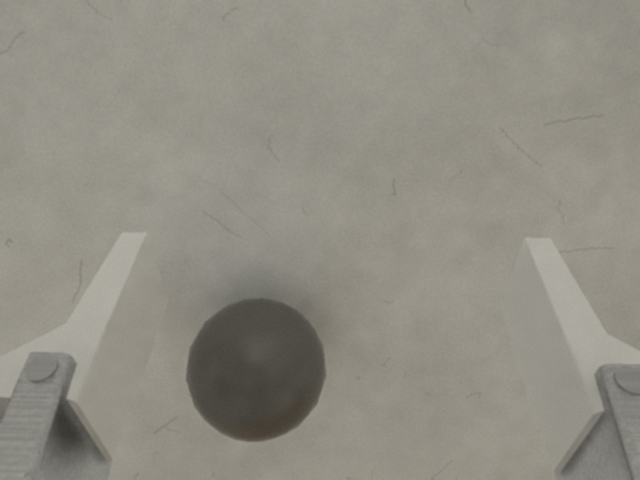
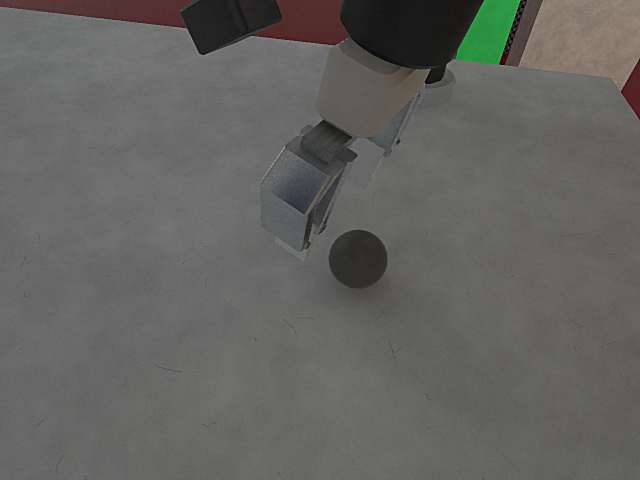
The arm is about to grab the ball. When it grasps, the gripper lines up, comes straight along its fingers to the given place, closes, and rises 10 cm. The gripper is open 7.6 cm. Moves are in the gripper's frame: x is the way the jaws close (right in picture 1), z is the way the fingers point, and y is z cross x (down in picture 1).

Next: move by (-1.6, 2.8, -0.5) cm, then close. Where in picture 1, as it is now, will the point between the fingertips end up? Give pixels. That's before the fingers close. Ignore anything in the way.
(268, 362)

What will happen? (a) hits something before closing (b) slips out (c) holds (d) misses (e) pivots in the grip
c
